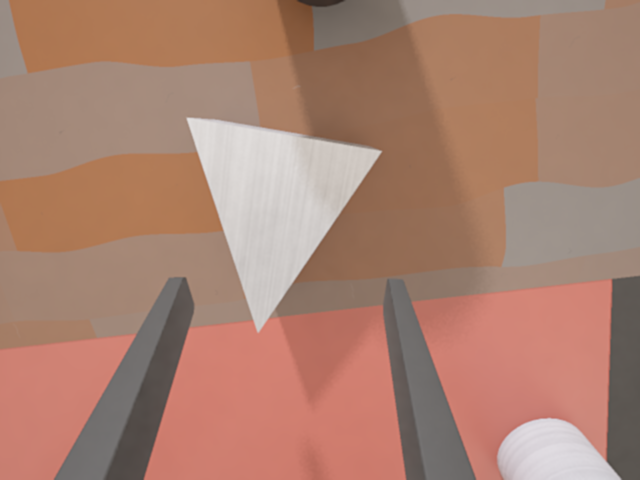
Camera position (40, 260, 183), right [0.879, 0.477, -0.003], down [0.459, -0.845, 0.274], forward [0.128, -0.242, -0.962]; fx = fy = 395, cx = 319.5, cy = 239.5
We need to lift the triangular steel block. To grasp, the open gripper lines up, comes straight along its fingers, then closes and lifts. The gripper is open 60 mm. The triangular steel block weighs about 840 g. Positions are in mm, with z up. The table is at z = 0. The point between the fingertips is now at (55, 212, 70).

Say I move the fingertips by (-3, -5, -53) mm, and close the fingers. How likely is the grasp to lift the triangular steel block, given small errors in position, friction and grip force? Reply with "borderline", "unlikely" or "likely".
borderline

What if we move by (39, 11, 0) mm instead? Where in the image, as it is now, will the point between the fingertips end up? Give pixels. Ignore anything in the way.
(415, 318)

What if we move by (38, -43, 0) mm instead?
(329, 440)
